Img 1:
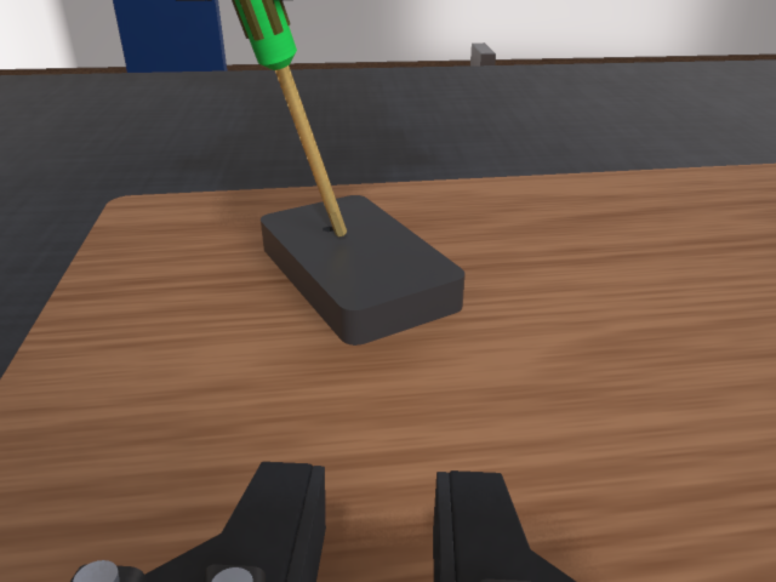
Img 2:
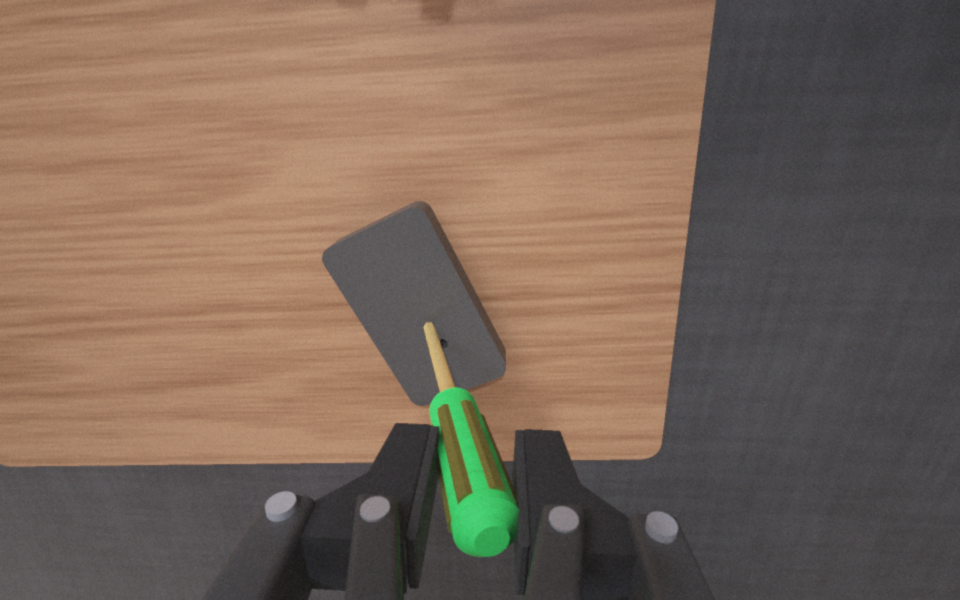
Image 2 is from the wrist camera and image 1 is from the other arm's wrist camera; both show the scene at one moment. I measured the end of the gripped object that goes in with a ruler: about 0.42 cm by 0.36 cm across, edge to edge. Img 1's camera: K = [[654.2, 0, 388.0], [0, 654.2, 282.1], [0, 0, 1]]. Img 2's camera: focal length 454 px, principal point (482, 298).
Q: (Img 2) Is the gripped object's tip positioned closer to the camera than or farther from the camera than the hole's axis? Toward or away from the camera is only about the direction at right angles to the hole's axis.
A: Closer
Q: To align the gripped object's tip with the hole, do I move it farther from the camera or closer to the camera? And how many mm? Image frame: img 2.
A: 6.8 mm farther
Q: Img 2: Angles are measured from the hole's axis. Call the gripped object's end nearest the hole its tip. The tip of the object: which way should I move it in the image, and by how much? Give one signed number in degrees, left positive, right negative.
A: -12°
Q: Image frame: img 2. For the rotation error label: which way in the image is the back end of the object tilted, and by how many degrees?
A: Right, 12°
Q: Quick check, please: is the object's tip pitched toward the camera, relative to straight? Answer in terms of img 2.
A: No
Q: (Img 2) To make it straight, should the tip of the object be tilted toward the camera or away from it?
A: The tip should be tilted 11° toward the camera.
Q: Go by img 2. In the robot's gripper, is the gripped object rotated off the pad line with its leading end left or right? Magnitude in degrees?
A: 14 degrees left
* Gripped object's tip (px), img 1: (341, 233)
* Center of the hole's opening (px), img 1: (328, 229)
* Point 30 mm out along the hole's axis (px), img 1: (324, 147)
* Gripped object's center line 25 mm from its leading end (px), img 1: (318, 170)
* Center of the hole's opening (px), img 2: (442, 343)
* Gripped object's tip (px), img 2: (429, 326)
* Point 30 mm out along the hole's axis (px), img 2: (430, 387)
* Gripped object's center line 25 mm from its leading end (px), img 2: (436, 351)
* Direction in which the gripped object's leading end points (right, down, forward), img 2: [-0.21, -0.27, 0.94]
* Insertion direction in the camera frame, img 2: [0.04, -0.39, 0.92]
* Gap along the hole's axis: 2.3 mm
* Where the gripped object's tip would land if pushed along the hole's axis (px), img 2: (429, 324)
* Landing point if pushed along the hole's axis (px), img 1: (341, 239)
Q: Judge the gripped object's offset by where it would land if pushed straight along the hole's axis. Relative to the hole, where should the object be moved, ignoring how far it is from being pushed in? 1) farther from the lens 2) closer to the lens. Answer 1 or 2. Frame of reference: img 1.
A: 1
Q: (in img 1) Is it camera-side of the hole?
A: Yes.
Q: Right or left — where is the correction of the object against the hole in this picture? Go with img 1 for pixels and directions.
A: Left
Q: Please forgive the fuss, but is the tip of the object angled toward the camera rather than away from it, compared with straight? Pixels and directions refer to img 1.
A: No
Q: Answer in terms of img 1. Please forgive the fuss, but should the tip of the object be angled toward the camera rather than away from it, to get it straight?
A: Yes
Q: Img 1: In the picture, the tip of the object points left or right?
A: right
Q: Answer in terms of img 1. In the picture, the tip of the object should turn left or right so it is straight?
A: left
